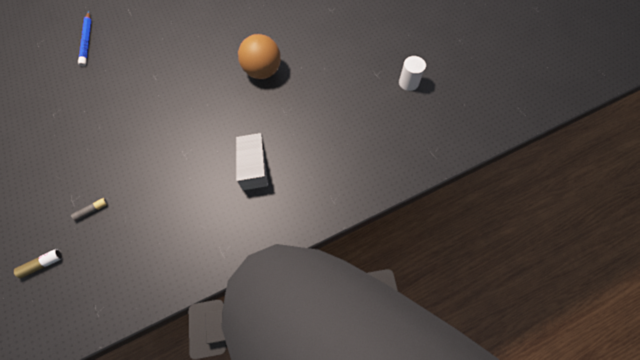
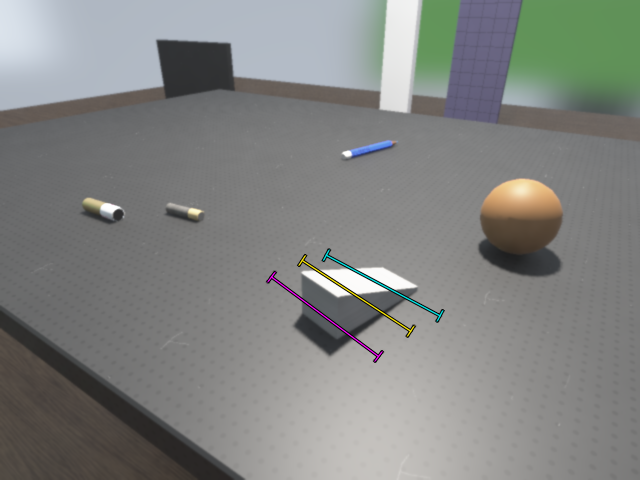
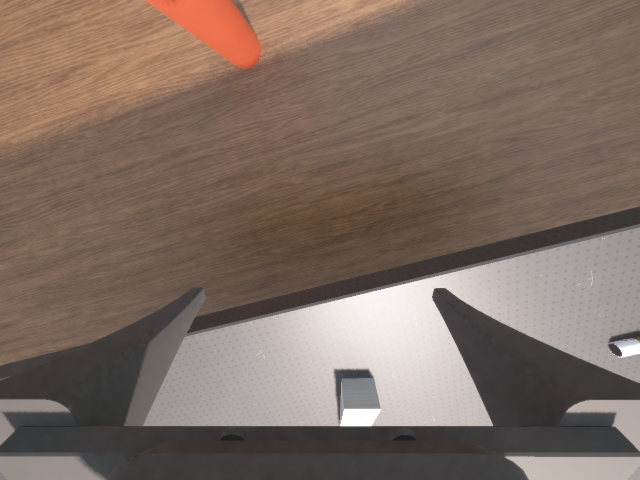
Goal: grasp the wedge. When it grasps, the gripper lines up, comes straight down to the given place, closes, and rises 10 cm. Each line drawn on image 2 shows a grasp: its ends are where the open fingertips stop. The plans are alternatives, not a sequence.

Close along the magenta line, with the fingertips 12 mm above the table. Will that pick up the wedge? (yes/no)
yes

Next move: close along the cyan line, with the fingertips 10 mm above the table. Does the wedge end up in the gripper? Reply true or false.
true
